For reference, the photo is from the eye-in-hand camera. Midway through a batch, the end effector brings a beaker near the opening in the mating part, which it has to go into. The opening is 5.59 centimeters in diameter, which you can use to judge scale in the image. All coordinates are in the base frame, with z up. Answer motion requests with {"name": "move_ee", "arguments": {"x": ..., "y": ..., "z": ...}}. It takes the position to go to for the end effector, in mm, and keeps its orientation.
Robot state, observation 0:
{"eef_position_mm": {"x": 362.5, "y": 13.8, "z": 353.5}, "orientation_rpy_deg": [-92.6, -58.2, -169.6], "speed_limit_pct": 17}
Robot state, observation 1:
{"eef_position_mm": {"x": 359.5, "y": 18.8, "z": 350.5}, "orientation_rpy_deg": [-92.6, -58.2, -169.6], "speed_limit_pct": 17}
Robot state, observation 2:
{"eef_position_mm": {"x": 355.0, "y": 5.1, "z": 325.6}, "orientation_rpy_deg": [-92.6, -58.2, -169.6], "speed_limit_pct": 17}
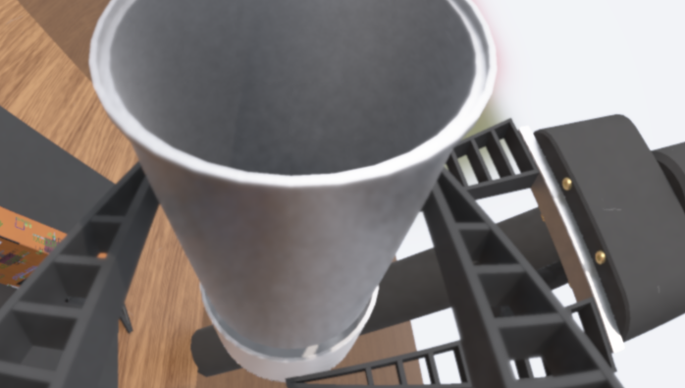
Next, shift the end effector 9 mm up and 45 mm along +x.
{"name": "move_ee", "arguments": {"x": 400.0, "y": 5.1, "z": 334.6}}
